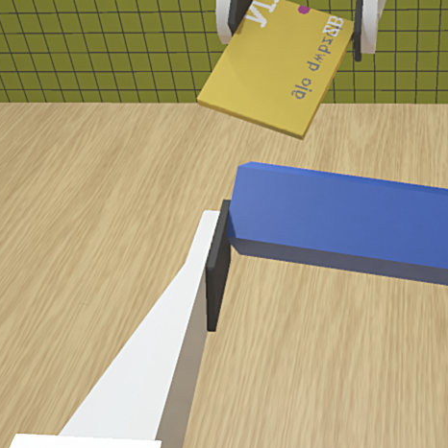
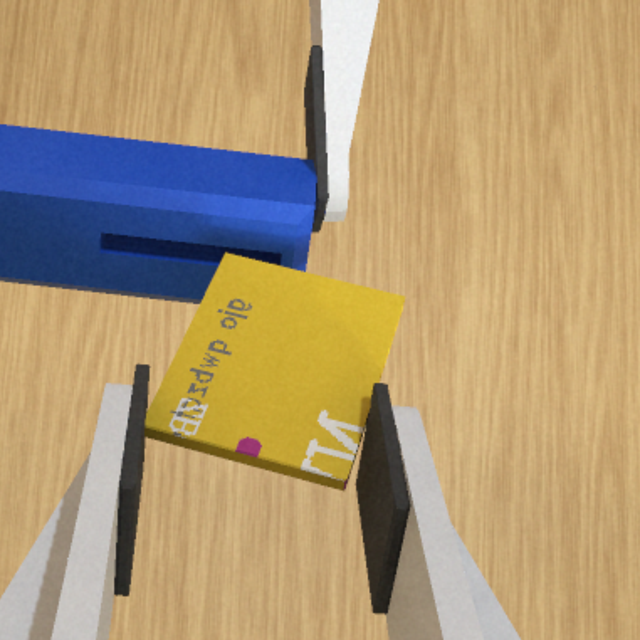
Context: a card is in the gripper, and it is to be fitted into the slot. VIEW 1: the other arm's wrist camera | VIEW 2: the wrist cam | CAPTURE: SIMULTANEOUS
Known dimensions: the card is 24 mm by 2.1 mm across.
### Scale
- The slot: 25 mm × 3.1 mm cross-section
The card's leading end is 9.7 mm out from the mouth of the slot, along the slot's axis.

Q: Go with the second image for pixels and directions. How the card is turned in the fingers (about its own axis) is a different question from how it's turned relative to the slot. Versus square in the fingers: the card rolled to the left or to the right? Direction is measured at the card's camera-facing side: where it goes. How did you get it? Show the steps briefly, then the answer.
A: Across its leading end, its midline runs from (225, 257) to (404, 301)
Square in the fingers, that would run from (225, 255) to (404, 304)
So it's rolled about 2° to the left
Answer: left

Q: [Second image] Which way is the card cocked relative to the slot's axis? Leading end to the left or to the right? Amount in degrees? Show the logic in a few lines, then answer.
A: Leading end at (313, 279)
30 mm back along its center line: (246, 445)
If it were straight, that would be at (308, 418)
The difference has a component of 55.6 px to the left
At about 8.99 px/mm, that's 55.6 / 8.99 = 6.2 mm
Its tail end leans asin(6.2 / 30) = 12° that way, so its leading end points to the right
Answer: 12° right

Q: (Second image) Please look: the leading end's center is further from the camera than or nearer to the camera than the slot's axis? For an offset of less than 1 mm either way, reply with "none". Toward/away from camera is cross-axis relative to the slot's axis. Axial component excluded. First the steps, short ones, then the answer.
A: The second image: leading end at (313, 279), slot at (190, 252)
The first image: leading end at (249, 120), slot at (322, 180)
Let g be the gap along the axis, d the offset away from the second image's camera, and s the offset to the right in the second image
s ≈ 16.7 mm
In the second image it looks -0.1 mm out along the axis: 0.5 g + 0.86 d - 0.09 s = -0.1
In the first image it looks 9.8 mm out along the axis: 0.95 g - 0.3 d - 0.04 s = 9.8
Solving: g = 9.7 mm, d = -4.0 mm
Answer: nearer

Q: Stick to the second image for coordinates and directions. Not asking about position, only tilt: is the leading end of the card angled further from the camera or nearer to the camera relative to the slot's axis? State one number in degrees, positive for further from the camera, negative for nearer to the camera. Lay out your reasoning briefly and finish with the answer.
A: If it were straight, the card would be seen about 30° from end-on
It's seen about 42° from end-on
Its tail end leans 42 - 30 = 12° further from the camera, so its leading end points nearer to the camera
Answer: -12
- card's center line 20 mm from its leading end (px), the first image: (287, 49)
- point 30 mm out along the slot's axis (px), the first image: (344, 51)
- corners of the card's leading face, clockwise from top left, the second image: (225, 251), (405, 295), (403, 307), (225, 263)
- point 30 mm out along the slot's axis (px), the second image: (164, 377)
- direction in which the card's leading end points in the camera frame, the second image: [0.29, -0.69, 0.66]
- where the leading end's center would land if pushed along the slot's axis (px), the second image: (315, 243)
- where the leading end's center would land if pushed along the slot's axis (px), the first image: (240, 163)

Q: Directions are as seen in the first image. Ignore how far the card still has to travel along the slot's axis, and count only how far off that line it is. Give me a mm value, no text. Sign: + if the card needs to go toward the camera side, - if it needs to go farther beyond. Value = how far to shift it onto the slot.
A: -0.7

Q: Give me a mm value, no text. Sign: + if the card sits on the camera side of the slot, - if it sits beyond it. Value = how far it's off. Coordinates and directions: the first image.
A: 0.7
